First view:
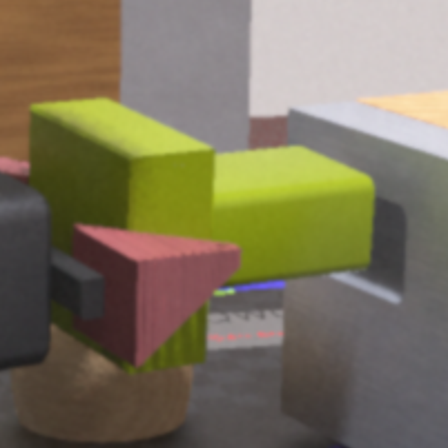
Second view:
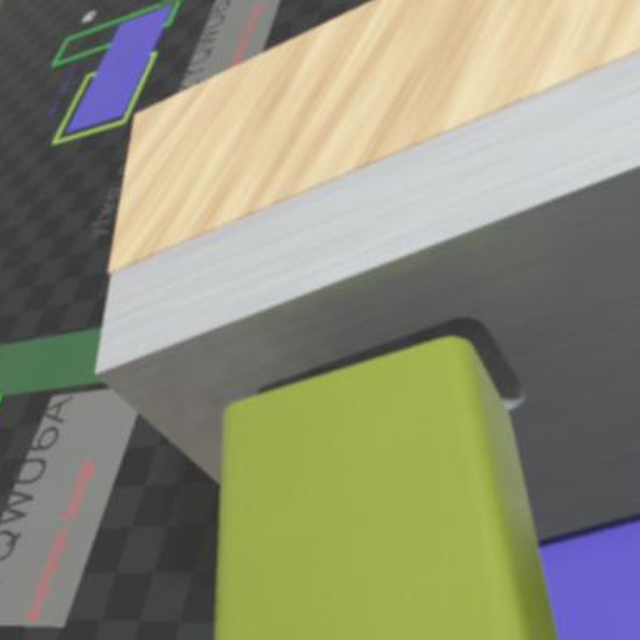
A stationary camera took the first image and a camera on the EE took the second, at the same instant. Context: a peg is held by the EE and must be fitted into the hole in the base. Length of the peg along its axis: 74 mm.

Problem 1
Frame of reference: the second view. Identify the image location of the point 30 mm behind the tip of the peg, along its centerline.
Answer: [386, 612]
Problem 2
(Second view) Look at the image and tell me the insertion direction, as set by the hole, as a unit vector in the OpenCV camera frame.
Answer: [-0.03, -0.70, 0.71]
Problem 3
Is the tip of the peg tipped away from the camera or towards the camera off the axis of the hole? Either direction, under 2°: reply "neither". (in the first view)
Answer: neither
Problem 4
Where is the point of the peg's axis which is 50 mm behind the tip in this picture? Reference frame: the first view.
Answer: [163, 227]
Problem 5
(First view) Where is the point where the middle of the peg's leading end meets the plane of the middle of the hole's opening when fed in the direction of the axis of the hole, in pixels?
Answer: [363, 203]
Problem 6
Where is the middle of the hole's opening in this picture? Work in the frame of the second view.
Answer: [391, 397]
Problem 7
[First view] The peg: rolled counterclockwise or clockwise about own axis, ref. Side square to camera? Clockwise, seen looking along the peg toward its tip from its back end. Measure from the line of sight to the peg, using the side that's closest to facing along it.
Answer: clockwise
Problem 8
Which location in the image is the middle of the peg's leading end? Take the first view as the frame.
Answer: [330, 207]
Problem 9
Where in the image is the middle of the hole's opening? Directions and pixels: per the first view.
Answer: [362, 240]
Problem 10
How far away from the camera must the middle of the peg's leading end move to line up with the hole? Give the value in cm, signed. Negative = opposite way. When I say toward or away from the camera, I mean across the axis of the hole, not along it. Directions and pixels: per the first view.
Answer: +0.25
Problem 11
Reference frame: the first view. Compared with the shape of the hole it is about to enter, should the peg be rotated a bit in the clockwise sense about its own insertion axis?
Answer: No
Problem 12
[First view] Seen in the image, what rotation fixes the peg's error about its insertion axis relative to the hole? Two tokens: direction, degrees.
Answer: anticlockwise 3
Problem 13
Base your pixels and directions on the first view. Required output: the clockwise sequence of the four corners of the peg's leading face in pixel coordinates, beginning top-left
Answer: [293, 143], [375, 178], [368, 273], [288, 234]
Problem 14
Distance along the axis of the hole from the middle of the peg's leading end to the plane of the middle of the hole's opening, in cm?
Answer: 1.02 cm
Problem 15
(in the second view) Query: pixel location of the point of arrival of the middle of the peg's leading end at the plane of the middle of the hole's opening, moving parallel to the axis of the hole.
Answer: [363, 364]
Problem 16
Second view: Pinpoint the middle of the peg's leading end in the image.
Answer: [368, 418]
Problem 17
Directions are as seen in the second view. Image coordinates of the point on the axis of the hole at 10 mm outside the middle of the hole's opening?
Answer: [397, 449]
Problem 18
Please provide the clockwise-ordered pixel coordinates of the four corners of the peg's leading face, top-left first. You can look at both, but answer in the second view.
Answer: [214, 408], [464, 330], [516, 427], [288, 490]
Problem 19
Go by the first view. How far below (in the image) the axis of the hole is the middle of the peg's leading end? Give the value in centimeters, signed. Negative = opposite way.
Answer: -0.97
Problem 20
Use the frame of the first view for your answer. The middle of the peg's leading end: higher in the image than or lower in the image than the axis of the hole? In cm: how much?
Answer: higher, 0.97 cm
